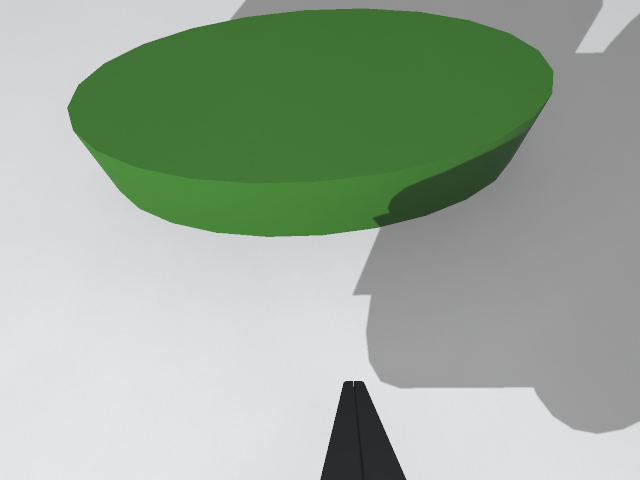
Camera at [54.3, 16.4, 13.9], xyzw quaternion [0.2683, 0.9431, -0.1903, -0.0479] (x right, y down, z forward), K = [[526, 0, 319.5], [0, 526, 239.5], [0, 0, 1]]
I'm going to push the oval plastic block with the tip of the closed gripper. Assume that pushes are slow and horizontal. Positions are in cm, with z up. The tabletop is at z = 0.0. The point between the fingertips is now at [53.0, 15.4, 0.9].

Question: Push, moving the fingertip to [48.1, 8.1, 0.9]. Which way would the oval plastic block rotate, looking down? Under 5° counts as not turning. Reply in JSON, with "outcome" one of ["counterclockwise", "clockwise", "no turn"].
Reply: {"outcome": "counterclockwise"}
